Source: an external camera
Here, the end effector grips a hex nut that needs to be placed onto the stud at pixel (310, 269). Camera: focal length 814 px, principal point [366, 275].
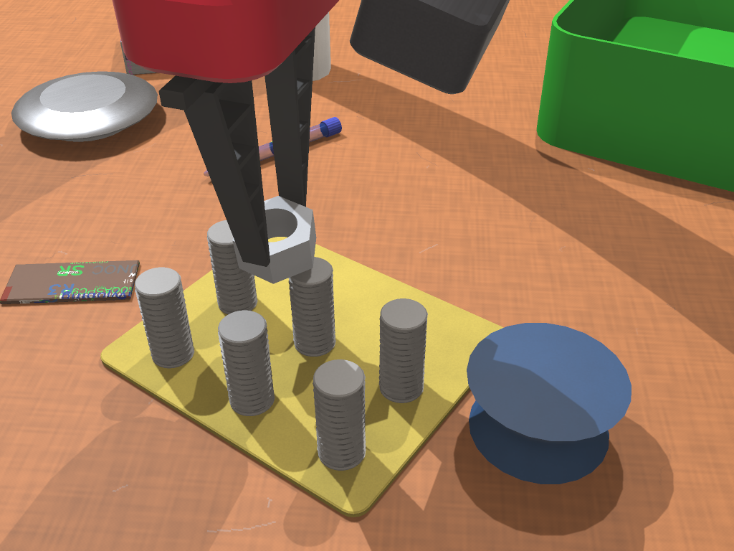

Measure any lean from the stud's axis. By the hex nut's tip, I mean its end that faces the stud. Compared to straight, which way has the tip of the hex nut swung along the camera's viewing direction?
Away from the camera
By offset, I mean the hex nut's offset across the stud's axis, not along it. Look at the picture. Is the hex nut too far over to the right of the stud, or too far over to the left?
left
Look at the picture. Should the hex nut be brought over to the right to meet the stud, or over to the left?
right
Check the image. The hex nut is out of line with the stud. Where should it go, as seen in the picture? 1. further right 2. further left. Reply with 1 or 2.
1
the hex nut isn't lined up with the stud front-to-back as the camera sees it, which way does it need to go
forward, toward the camera
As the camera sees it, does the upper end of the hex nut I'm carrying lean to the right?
No
